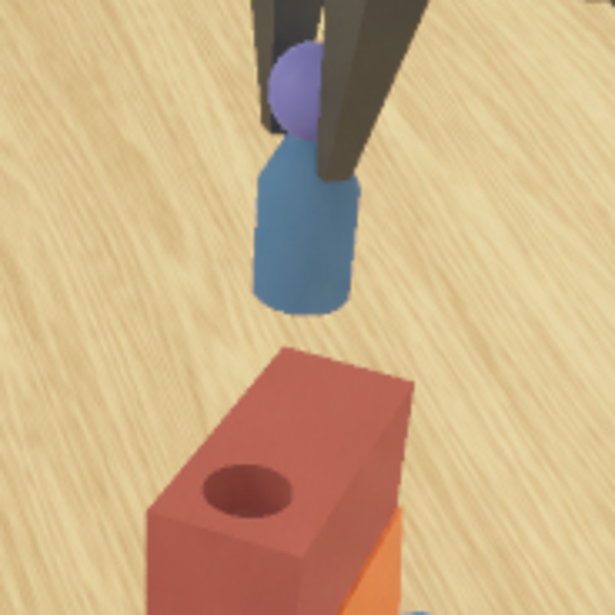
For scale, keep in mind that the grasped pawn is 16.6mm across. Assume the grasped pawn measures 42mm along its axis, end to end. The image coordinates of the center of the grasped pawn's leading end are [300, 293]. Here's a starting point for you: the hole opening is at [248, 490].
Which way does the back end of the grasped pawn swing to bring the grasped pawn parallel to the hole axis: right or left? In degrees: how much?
0.1° right
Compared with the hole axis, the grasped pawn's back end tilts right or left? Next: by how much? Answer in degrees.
0.1° left
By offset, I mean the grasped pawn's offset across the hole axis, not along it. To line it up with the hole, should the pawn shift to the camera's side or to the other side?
the other side
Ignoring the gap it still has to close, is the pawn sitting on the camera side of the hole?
Yes
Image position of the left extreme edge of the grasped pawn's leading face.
[254, 289]
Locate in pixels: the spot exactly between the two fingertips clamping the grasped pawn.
[305, 154]
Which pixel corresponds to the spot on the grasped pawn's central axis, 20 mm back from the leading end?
[309, 182]
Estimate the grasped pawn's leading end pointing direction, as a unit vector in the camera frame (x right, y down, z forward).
[-0.13, 0.78, 0.61]
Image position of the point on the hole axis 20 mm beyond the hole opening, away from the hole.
[253, 403]
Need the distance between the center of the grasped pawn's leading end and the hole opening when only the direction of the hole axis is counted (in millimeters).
47.0
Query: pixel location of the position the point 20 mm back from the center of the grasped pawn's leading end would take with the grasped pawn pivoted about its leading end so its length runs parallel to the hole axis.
[309, 182]
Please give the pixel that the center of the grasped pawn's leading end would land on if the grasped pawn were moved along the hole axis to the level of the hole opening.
[282, 514]
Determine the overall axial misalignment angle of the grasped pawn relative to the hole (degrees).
0.1
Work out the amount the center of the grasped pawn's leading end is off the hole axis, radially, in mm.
9.6
